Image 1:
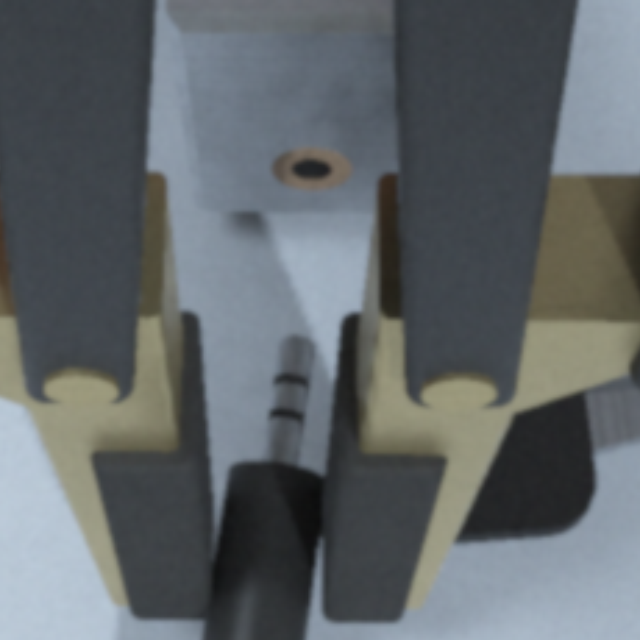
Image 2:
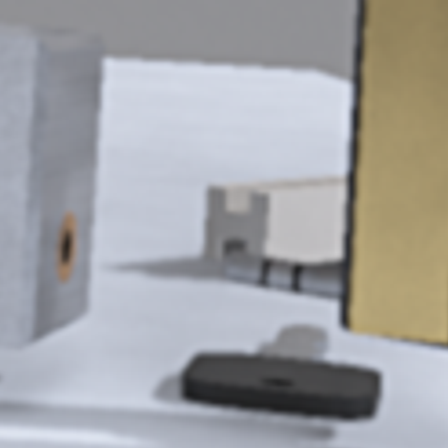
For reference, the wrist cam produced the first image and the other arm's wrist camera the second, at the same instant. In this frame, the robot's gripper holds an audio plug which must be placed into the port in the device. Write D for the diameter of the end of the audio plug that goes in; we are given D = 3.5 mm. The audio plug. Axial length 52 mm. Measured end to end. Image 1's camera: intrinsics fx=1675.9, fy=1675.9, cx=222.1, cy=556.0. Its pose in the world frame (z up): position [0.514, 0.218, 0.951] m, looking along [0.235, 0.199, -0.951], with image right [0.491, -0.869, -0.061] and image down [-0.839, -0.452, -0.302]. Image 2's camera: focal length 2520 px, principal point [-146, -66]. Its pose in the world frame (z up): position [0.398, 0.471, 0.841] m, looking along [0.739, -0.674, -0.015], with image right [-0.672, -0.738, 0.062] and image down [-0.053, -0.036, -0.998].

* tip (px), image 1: [298, 339]
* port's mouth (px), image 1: [311, 169]
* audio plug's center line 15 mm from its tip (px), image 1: [276, 487]
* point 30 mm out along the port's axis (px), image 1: [301, 450]
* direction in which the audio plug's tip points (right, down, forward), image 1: [0.15, -0.96, 0.25]
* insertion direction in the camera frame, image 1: [0.05, -0.95, 0.30]
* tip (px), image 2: [228, 265]
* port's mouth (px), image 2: [66, 247]
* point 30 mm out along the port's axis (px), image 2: [333, 277]
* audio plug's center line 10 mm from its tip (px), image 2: [316, 280]
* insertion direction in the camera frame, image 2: [-0.93, -0.06, 0.36]
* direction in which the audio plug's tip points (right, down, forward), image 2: [-0.89, -0.11, 0.45]
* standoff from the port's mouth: 18.6 mm
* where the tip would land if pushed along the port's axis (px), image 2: [64, 247]
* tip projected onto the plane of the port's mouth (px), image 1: [304, 168]

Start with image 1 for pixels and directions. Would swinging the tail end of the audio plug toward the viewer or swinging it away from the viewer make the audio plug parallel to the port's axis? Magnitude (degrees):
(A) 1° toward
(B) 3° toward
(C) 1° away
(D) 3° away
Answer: B

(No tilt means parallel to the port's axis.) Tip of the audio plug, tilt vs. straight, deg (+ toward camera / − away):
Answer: 3°

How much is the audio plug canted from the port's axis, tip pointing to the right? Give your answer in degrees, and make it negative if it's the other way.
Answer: 6

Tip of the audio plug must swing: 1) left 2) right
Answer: 1

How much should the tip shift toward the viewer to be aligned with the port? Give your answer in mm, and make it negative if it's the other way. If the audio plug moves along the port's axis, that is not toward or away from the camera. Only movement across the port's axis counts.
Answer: 0.0

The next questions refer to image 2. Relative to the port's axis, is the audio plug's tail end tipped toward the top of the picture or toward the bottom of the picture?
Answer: down

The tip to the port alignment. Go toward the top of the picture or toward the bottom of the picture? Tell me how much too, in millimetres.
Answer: 0.0 mm

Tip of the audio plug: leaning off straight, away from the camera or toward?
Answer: Away

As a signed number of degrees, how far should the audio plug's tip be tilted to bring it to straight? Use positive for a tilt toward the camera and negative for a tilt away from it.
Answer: +5°
